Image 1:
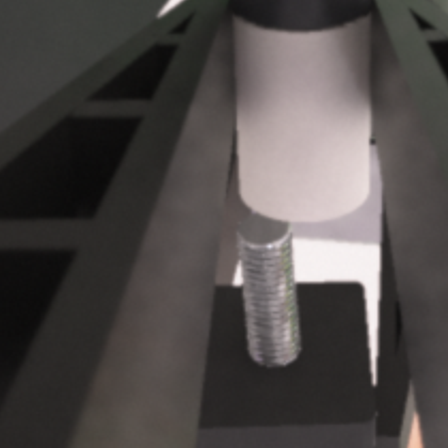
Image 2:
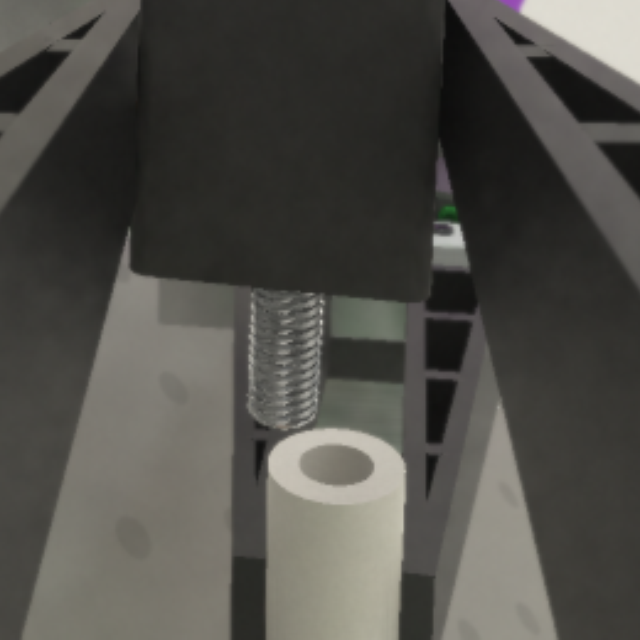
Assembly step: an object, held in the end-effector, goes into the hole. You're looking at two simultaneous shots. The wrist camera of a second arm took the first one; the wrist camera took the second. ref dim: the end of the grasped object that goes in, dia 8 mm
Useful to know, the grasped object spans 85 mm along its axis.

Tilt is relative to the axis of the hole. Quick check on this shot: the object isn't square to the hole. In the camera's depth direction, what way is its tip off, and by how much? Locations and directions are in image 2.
Away from the camera, 7°
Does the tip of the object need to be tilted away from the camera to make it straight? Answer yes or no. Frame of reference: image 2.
no
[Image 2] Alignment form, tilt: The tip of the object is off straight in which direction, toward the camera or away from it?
The tip is off straight by 7° away from the camera.
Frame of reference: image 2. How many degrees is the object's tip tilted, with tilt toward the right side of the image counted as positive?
-2°
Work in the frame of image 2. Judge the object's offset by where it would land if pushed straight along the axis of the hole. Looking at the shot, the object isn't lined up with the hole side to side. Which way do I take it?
Right
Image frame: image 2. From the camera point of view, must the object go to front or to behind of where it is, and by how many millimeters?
To behind, 8.3 mm
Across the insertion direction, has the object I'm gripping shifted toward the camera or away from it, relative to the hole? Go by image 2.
It has shifted toward the camera.
